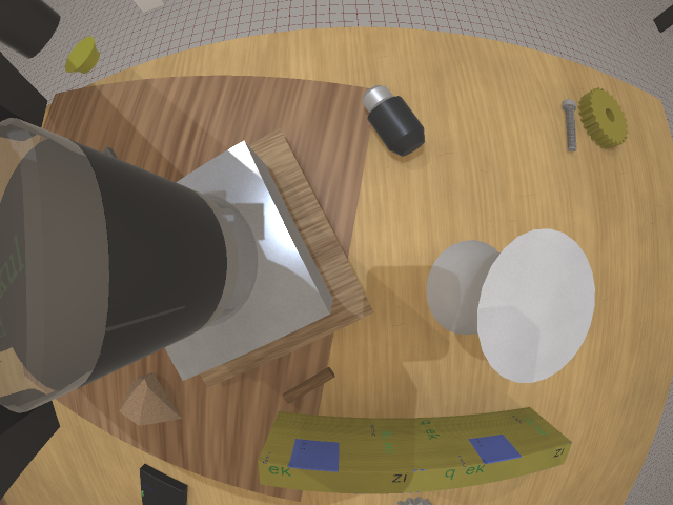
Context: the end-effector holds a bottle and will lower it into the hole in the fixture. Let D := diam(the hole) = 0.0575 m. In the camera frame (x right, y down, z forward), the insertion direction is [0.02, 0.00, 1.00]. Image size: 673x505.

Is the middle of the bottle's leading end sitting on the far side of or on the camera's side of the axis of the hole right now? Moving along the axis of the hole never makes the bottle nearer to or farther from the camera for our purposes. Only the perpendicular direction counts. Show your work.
Leading end at (175, 261), hole at (194, 260)
Gap along the axis ≈ 21.8 mm
Pushed straight in, it lands at (199, 260)
Its miss has a component of 5.2 px towards the camera
Scale that way ≈ 1.89 px/mm
Offset = 5.2 / 1.89 = 2.8 mm
So: Camera's side
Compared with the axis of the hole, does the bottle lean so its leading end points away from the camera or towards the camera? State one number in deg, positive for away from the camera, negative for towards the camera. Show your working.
If it were straight, the bottle would be seen about 32° from end-on
It's seen about 34° from end-on
Its back end leans 34 - 32 = 2° away from the camera, so its leading end points towards the camera
So: -2
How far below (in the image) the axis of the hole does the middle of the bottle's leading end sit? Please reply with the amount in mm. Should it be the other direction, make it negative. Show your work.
Leading end at (175, 261), hole at (194, 260)
Gap along the axis ≈ 21.8 mm
Pushed straight in, it lands at (199, 260)
Its miss has a component of 0.1 px up in the image
Scale that way ≈ 2.21 px/mm
Offset = 0.1 / 2.21 = 0.0 mm
So: 0.0
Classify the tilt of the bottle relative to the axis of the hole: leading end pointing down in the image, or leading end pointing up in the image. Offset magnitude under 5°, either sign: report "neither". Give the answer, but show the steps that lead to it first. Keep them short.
Leading end at (175, 261)
50 mm back along its center line: (74, 264)
If it were straight, that would be at (78, 266)
The difference has a component of 2.4 px up in the image
At about 4.07 px/mm, that's 2.4 / 4.07 = 0.6 mm
Its back end leans asin(0.6 / 50) = 1° that way, so its leading end points down in the image
So: neither
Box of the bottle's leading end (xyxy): [127, 194, 235, 327]
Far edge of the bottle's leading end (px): (127, 263)
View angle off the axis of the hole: 28°
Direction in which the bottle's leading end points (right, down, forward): [0.06, 0.01, 1.00]
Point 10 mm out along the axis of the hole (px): (184, 261)
